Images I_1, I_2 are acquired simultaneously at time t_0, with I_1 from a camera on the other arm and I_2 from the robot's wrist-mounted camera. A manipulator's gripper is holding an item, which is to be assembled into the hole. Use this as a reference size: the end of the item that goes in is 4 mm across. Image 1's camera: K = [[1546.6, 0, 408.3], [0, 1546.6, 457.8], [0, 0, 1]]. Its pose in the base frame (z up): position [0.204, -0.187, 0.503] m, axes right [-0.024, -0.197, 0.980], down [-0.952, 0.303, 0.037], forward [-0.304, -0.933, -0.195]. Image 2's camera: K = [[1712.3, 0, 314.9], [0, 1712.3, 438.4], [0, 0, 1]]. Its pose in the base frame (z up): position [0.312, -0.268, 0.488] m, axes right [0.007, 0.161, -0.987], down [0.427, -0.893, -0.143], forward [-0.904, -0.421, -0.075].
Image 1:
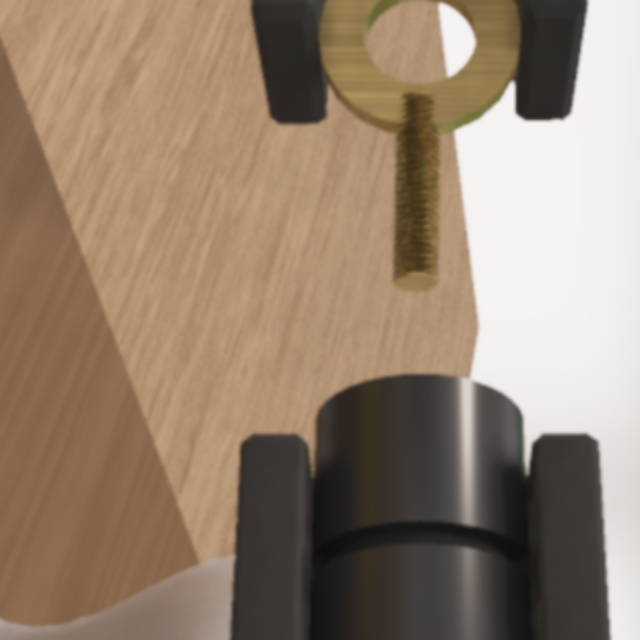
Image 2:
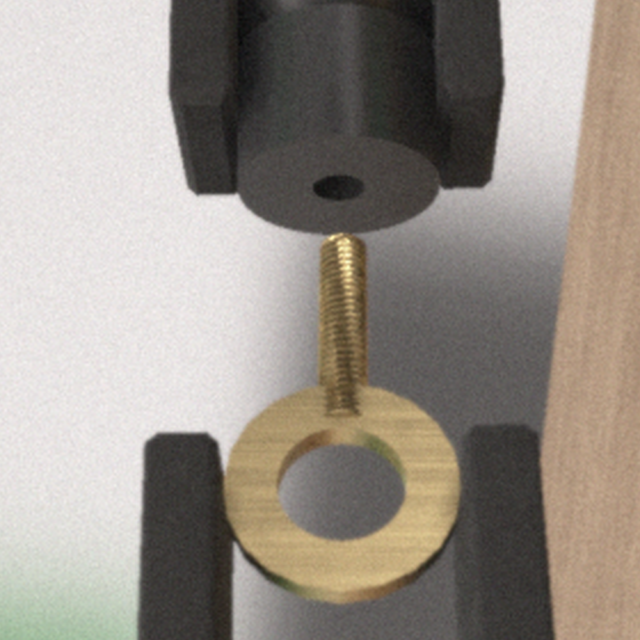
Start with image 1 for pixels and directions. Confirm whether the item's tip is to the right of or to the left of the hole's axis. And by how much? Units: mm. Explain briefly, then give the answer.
Tip at (415, 283), hole at (419, 424)
Gap along the axis ≈ 9.6 mm
Pushed straight in, it lands at (415, 383)
Its miss has a component of 4.0 px to the left
Scale that way ≈ 11.96 px/mm
Offset = 4.0 / 11.96 = 0.3 mm
Final answer: left, 0.3 mm
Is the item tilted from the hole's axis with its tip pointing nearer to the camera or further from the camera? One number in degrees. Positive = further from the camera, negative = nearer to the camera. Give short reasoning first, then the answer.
Tip at (415, 283)
20 mm back along its center line: (419, 71)
If it were straight, that would be at (414, 95)
The difference has a component of 27.1 px nearer to the camera
At about 7.43 px/mm, that's 27.1 / 7.43 = 3.6 mm
Its back end leans asin(3.6 / 20) = 10° that way, so its tip points further from the camera
Final answer: 10
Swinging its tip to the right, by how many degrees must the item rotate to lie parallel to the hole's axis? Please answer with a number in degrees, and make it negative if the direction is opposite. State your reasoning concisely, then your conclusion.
Tip at (415, 283)
20 mm back along its center line: (419, 71)
If it were straight, that would be at (414, 95)
The difference has a component of 4.7 px to the right
At about 11.25 px/mm, that's 4.7 / 11.25 = 0.4 mm
Its back end leans asin(0.4 / 20) = 1° that way, so its tip points to the left
Final answer: 1
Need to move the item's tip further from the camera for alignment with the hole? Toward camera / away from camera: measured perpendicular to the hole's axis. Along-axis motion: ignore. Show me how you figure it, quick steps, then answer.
Image 1: tip at (415, 283), hole at (419, 424)
Image 2: tip at (343, 247), hole at (338, 187)
Let g be the gap along the axis, d the offset away from image 1's camera, and s the offset to the right in image 1
s ≈ -0.3 mm
In image 1 it looks 11.9 mm out along the axis: 0.89 g - 0.46 d = 11.9
In image 2 it looks 4.8 mm out along the axis: 0.87 g + 0.48 d = 4.8
Solving: g = 9.6 mm, d = -7.3 mm
Final answer: yes
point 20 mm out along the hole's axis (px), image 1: (418, 231)
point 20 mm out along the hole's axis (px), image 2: (343, 398)
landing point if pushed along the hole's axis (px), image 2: (341, 145)
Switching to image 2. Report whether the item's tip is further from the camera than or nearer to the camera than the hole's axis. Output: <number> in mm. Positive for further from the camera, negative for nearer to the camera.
-7.3
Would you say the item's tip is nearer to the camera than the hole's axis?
yes
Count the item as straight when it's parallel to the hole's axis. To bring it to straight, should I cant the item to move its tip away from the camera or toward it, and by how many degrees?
Tip toward the camera, 10°
